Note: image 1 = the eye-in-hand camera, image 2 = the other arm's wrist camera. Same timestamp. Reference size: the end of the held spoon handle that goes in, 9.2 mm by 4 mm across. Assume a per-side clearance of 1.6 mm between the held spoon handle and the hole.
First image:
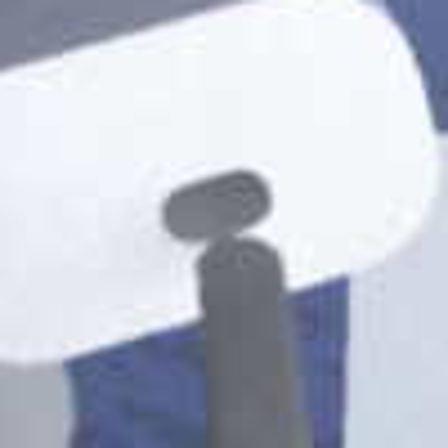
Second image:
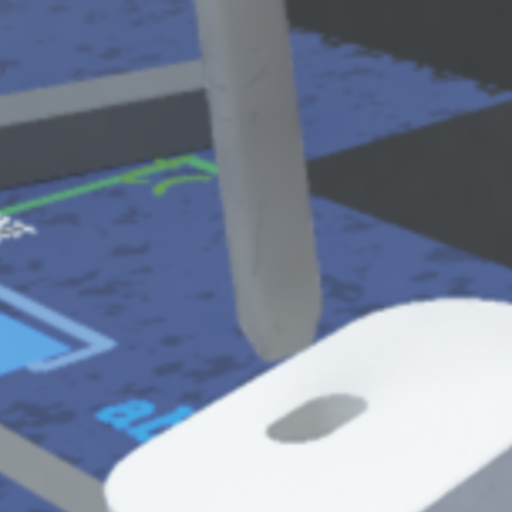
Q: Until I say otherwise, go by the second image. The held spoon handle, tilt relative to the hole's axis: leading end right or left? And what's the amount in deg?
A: Right, 1°
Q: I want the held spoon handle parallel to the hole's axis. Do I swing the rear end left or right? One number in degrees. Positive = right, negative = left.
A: 1
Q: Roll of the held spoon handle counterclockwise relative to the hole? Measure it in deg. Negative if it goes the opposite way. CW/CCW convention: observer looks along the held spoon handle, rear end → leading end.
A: -15
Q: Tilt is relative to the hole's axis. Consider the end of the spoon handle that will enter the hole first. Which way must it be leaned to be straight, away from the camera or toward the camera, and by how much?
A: Away from the camera, 6°
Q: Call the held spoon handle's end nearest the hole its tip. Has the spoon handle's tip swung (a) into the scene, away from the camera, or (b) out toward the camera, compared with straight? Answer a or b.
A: b
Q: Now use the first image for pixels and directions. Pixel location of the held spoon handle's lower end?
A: (237, 245)
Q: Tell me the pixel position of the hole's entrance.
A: (217, 206)
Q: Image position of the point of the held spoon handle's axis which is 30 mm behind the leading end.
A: (253, 389)
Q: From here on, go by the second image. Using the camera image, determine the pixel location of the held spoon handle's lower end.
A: (286, 352)
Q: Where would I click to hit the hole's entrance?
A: (317, 418)
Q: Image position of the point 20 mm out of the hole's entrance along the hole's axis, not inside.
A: (297, 231)
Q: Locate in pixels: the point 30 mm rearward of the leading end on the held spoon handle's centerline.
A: (247, 54)
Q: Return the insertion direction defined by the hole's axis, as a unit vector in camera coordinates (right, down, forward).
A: [0.02, 0.92, 0.38]
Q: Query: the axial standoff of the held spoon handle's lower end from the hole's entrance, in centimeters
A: 0.72 cm
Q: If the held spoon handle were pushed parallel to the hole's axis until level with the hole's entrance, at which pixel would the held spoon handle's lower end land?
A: (293, 418)
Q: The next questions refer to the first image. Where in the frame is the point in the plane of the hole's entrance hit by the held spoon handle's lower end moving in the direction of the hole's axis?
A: (232, 222)
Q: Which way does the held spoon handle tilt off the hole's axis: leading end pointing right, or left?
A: Right
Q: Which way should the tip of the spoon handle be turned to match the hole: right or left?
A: Left
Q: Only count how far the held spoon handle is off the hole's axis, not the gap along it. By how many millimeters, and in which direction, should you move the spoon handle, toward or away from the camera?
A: 2.1 mm toward the camera
